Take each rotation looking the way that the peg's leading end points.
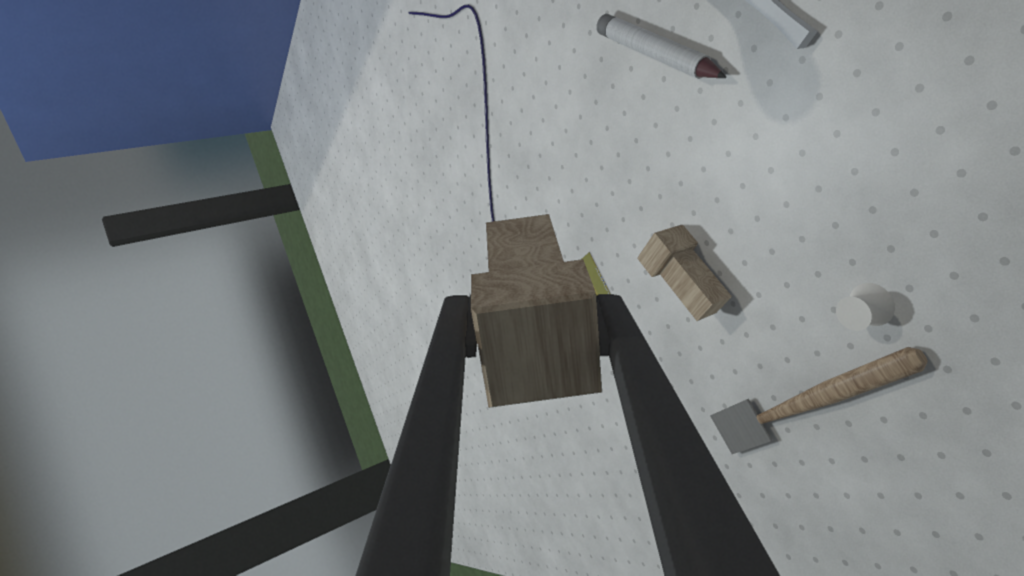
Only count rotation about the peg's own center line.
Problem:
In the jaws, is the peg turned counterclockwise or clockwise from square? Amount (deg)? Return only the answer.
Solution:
7 degrees counterclockwise

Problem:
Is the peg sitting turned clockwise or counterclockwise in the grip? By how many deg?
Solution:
7 degrees counterclockwise
